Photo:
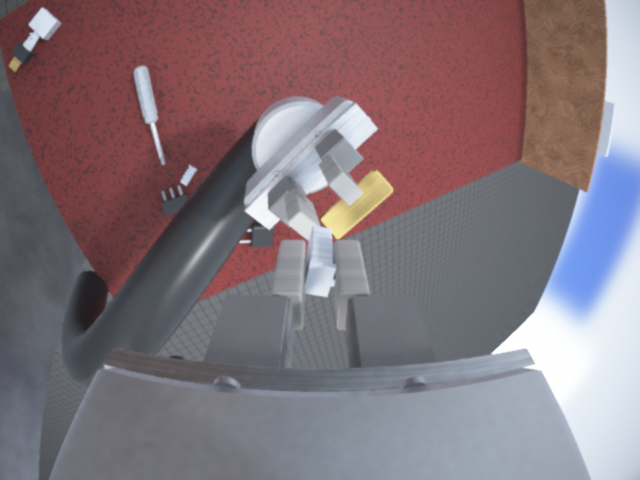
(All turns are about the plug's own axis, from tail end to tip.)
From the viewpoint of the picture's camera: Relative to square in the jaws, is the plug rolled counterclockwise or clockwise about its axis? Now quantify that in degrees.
clockwise, 12 degrees
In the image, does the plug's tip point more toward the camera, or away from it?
away
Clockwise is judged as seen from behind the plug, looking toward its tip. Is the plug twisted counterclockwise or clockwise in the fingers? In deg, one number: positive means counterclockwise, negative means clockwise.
-12
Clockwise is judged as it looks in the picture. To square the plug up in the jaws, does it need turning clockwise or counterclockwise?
counterclockwise
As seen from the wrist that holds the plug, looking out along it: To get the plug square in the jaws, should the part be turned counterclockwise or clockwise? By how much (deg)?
counterclockwise, 12 degrees
